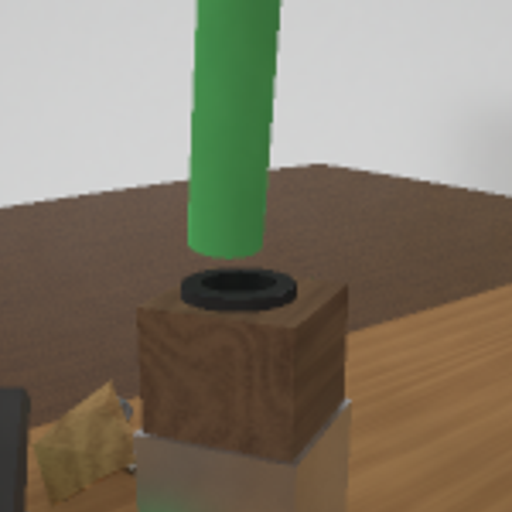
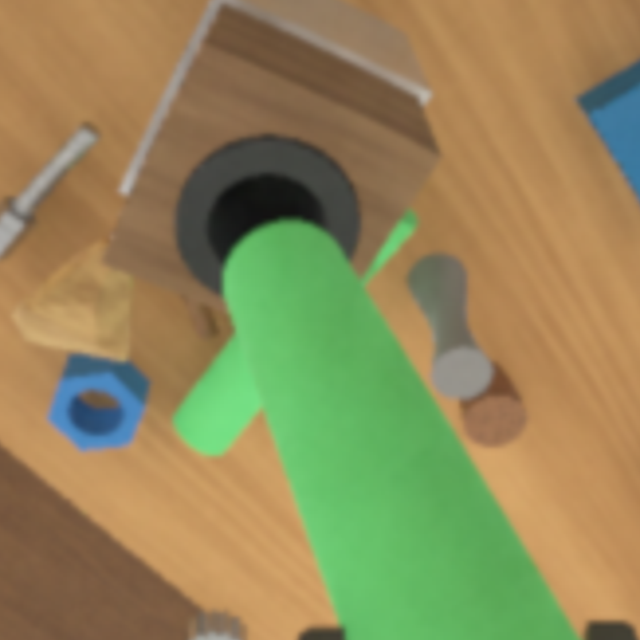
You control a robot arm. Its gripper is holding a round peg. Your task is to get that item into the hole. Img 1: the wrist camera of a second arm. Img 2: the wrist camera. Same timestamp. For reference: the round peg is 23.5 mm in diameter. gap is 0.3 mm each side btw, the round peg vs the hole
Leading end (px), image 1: (225, 242)
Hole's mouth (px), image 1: (238, 281)
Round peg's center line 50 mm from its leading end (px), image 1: (233, 85)
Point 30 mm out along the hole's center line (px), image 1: (238, 188)
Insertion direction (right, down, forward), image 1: [0.01, 0.94, 0.35]
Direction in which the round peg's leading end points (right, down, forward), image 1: [-0.05, 0.85, 0.53]
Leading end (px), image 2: (284, 279)
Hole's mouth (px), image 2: (267, 228)
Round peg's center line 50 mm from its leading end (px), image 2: (352, 419)
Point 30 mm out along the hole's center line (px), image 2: (261, 300)
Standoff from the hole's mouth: 14 mm
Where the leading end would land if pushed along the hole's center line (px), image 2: (285, 247)
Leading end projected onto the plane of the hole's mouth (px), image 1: (225, 285)

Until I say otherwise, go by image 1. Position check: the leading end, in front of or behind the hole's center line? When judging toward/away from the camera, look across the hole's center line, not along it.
In front

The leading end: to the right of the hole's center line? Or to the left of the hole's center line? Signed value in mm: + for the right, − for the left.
-4

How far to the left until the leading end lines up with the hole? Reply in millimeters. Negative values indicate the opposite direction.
-4

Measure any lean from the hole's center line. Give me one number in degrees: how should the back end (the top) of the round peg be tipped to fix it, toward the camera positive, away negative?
-12°

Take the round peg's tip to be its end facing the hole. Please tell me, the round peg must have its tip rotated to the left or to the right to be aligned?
To the right.

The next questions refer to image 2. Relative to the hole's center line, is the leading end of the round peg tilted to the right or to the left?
Left

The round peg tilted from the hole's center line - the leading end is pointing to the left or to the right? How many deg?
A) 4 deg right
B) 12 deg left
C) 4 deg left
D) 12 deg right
B

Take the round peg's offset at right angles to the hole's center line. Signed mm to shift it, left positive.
4 mm

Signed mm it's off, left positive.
-4 mm
